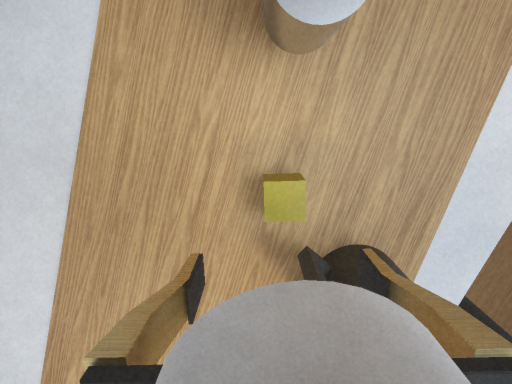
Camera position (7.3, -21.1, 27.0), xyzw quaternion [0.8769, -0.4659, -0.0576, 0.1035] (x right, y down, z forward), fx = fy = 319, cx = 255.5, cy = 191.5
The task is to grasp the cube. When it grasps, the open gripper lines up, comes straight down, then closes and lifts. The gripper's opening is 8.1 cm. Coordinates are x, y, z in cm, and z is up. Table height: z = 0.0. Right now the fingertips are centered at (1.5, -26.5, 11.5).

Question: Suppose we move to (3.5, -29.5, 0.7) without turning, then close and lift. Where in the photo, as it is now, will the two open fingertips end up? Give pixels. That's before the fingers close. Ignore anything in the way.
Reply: (266, 209) and (360, 207)

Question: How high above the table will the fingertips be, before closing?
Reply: 0.7 cm

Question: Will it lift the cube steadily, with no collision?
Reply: No.
